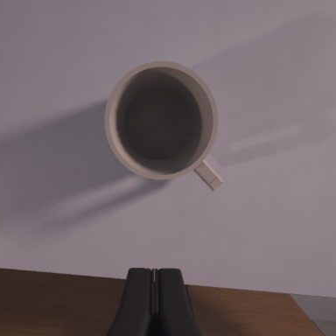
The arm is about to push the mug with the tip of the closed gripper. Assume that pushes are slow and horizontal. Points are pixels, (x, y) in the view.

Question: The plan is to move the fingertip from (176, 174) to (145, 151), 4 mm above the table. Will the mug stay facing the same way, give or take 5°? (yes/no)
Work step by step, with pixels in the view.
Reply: In the view, it goes mostly left.
The center of mass is at (164, 129).
The push's line passes below the center of mass.
Pushing left, below the center of mass, turns it clockwise.
Answer: no
